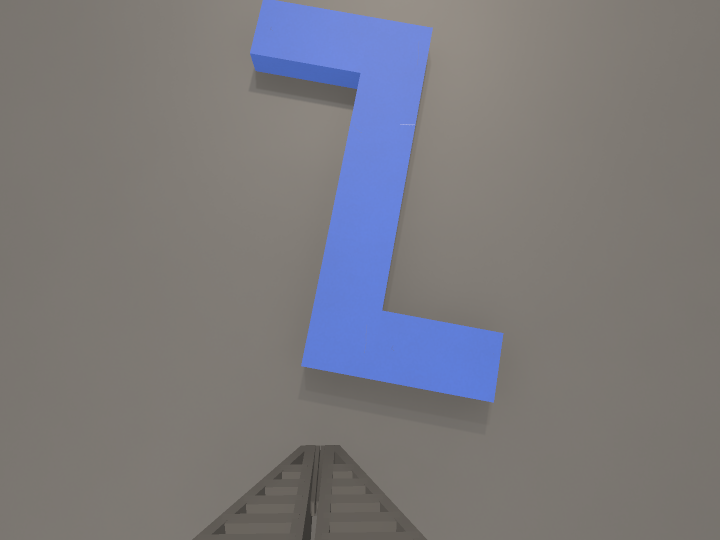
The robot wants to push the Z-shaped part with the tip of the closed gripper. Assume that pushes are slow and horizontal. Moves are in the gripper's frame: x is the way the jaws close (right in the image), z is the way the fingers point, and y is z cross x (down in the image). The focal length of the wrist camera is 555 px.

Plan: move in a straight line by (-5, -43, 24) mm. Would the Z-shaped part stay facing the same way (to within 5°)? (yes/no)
no
